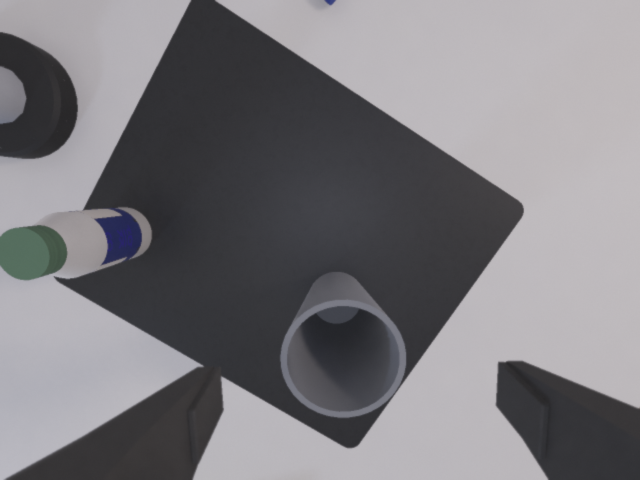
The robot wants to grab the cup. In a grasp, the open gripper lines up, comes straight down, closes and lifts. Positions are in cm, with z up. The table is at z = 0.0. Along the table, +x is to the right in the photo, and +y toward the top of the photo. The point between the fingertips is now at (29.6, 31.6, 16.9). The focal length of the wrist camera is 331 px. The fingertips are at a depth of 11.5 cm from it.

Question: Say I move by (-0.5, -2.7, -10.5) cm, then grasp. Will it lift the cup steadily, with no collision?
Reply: Yes
